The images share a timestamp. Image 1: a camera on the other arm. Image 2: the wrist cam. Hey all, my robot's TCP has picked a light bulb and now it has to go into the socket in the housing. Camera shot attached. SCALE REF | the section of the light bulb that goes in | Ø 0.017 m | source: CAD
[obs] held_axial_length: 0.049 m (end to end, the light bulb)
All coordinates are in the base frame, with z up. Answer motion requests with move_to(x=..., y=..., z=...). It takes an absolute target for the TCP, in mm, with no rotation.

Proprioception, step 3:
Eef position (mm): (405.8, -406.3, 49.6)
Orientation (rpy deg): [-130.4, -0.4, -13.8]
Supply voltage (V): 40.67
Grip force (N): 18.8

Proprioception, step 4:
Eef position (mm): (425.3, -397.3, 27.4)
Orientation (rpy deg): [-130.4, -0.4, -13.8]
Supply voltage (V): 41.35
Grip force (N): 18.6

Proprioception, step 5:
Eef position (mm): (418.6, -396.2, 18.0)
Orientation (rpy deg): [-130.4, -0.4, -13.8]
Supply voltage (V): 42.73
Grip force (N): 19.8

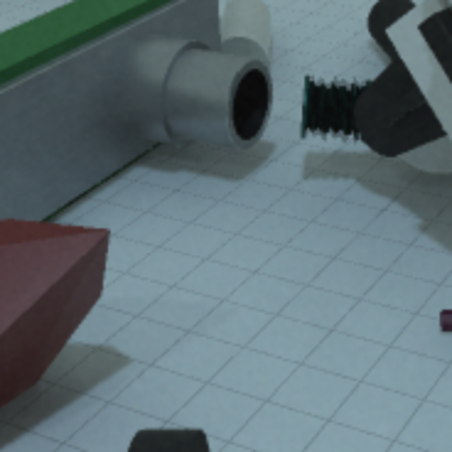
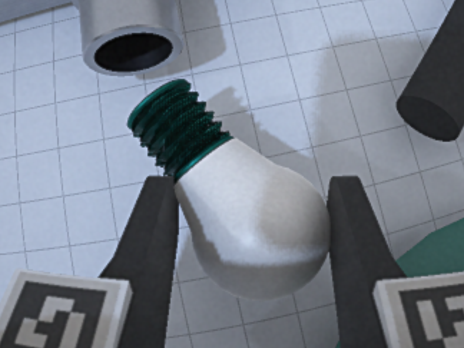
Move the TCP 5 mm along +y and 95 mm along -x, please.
move_to(x=323.6, y=-391.2, z=18.0)
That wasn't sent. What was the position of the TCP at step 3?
(405.8, -406.3, 49.6)
